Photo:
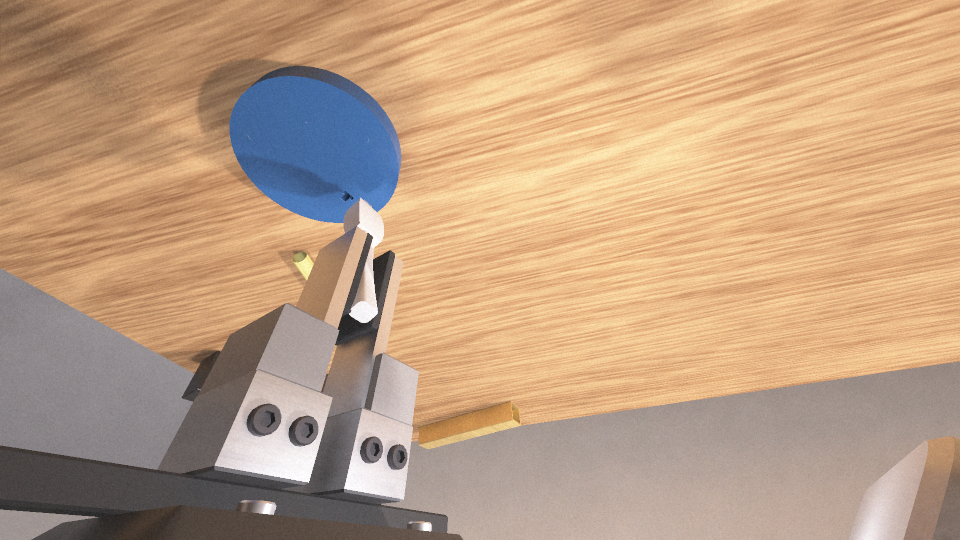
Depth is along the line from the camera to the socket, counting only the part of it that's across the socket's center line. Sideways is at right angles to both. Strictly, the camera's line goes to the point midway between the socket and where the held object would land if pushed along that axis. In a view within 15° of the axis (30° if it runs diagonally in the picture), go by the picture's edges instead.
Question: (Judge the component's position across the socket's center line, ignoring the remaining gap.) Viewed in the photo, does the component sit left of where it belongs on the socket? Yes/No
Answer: No

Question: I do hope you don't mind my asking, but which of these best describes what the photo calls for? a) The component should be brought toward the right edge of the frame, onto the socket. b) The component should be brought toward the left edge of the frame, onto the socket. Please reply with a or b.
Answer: b

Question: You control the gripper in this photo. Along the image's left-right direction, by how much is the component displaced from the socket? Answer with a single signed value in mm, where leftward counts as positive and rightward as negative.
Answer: -8.5 mm

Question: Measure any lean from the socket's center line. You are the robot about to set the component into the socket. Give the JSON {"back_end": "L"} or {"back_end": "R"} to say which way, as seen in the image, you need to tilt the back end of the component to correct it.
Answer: {"back_end": "L"}

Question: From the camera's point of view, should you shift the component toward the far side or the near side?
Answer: The far side

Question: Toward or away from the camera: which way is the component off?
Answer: Toward the camera

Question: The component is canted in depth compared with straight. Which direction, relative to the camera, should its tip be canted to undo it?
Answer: Toward the camera

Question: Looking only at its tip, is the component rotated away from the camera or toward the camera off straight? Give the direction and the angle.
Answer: Away from the camera, 17°
